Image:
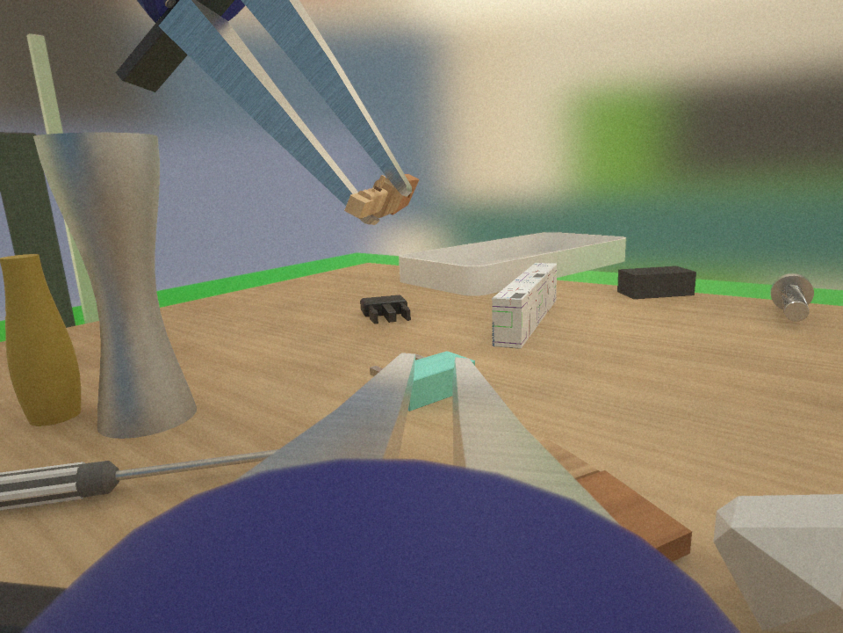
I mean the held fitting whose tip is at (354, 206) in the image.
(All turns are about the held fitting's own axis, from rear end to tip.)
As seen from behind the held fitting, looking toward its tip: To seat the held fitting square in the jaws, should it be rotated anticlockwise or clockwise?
anticlockwise
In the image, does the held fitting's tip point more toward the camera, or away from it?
toward
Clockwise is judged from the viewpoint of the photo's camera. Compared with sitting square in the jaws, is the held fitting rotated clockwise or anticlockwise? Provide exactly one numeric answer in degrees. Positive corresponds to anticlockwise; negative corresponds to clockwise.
24
